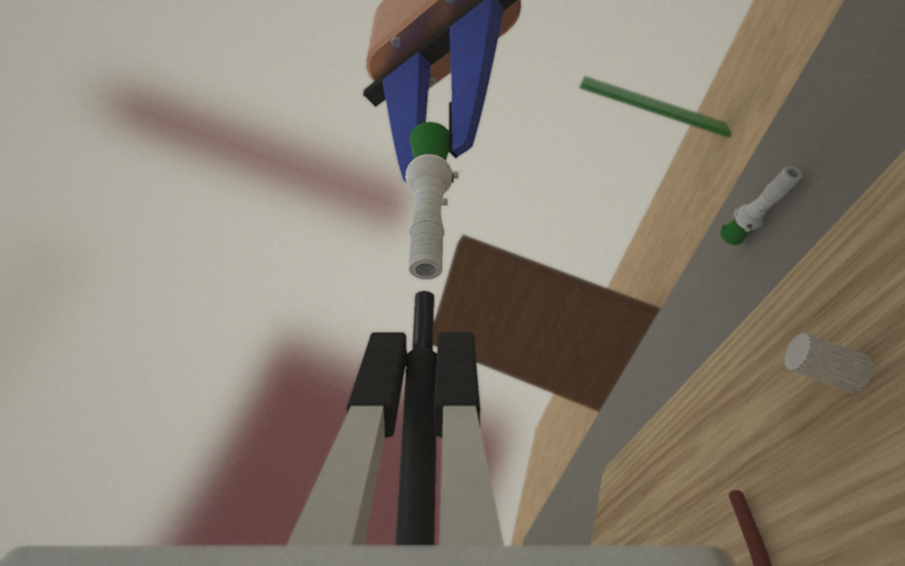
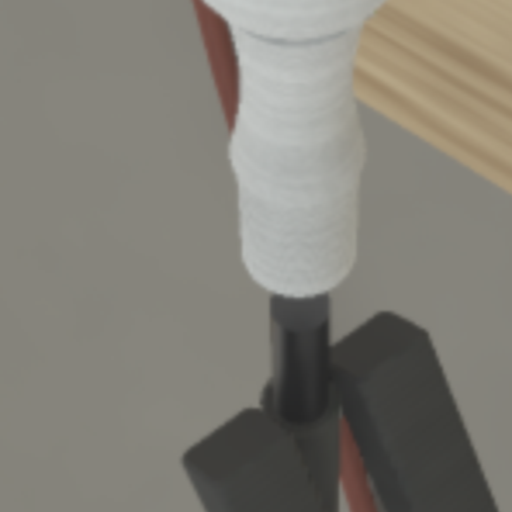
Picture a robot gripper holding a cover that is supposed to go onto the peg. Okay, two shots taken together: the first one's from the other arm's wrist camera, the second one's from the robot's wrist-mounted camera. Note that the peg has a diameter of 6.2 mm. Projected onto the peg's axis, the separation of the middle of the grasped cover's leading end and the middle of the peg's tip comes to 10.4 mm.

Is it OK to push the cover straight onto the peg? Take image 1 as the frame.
Yes. It's lined up and straight, so guide it straight on.
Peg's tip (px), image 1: [424, 296]
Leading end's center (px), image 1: [425, 270]
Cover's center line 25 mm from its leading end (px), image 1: [427, 214]
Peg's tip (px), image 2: [299, 305]
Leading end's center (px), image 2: [299, 249]
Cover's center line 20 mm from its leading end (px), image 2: [297, 124]
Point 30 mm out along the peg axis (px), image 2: [297, 127]
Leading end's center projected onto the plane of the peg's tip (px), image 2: [299, 305]
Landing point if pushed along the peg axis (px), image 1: [424, 296]
